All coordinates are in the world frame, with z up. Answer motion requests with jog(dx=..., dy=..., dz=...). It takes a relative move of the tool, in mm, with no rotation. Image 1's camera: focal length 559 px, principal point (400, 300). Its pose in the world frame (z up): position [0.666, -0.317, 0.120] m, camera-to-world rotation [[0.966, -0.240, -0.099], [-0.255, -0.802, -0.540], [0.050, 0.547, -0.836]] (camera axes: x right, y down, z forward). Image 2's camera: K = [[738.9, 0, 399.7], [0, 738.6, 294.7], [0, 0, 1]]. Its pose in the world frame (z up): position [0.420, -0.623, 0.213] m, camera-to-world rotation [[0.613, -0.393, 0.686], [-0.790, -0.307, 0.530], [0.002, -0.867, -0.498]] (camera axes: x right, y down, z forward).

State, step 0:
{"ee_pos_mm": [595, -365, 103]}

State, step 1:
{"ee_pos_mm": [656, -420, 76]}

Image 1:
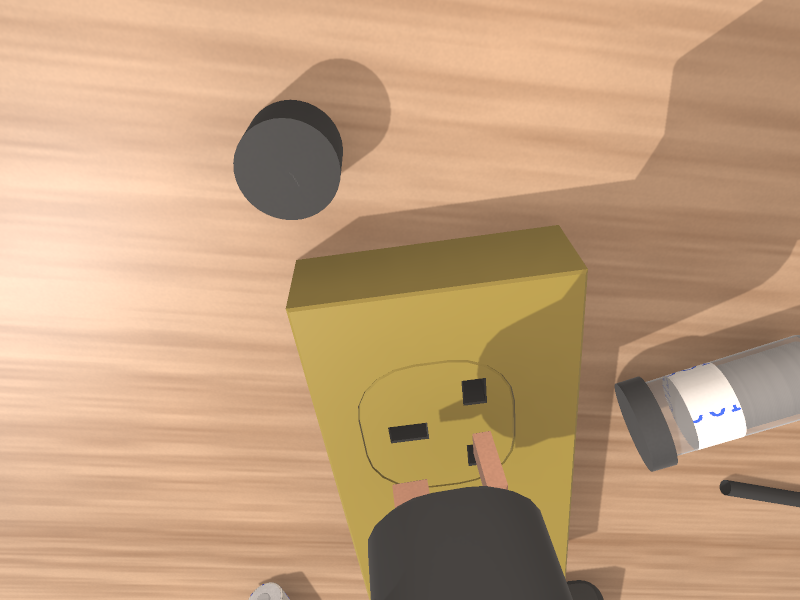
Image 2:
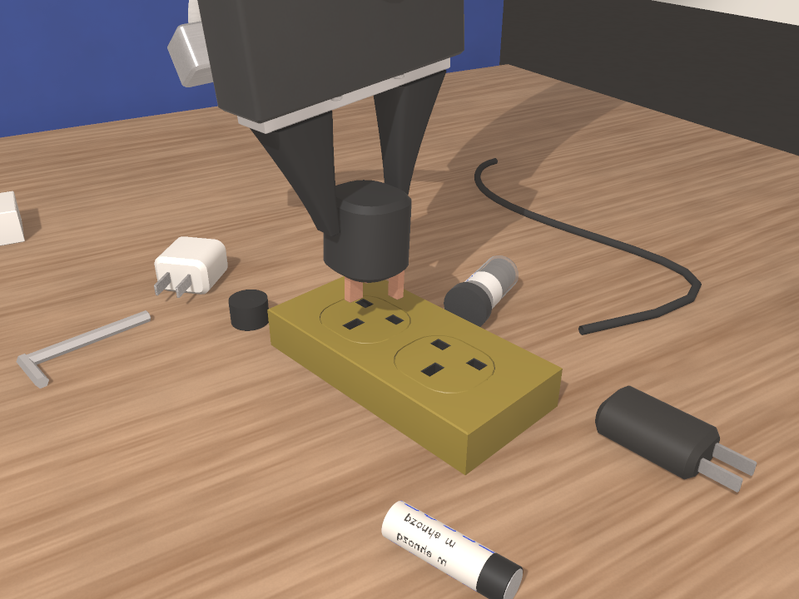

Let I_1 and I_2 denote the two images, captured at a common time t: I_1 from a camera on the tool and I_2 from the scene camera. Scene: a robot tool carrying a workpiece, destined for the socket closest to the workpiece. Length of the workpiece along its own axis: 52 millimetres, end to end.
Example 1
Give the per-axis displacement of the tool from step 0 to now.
[61, -55, -27]
